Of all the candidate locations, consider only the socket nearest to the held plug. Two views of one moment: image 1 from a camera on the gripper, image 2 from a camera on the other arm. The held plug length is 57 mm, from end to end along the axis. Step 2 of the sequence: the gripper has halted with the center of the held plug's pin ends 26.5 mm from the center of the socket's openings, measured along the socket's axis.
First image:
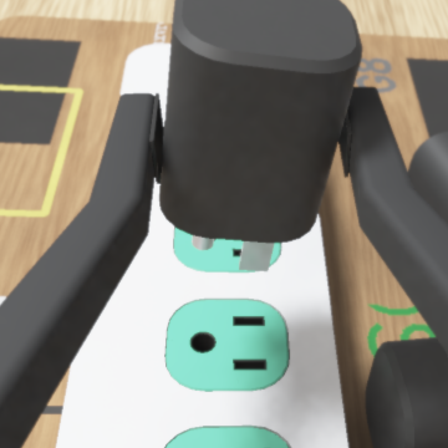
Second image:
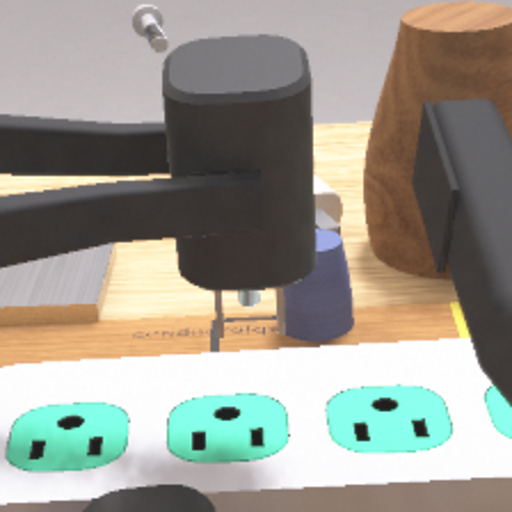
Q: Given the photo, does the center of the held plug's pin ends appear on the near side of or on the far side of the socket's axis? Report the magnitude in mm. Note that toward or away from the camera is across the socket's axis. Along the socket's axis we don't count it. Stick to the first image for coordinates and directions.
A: 6 mm to the far side

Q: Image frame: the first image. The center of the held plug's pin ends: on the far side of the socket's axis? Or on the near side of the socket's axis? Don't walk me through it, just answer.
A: far side

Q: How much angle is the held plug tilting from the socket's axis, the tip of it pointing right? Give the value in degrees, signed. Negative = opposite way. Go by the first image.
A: -5

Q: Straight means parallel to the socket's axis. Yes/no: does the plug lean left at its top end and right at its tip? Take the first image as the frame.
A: no

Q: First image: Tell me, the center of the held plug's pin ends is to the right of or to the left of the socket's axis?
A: left

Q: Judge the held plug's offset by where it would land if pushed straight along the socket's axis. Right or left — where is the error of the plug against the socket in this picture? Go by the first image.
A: Left
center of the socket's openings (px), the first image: (227, 342)
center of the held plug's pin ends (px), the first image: (229, 246)
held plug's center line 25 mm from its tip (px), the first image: (244, 159)
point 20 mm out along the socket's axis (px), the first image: (230, 287)
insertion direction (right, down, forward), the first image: [-0.09, 0.73, 0.68]
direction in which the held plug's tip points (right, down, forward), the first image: [-0.18, 0.73, 0.67]
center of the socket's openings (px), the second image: (227, 426)
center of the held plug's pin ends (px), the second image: (250, 316)
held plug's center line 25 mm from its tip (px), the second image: (244, 212)
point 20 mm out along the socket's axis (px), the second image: (222, 346)
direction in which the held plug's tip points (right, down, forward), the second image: [0.07, 0.85, 0.52]
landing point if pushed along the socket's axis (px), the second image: (256, 424)
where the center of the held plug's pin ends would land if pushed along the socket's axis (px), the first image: (226, 320)

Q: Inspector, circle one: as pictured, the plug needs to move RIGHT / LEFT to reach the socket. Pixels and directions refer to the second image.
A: Left
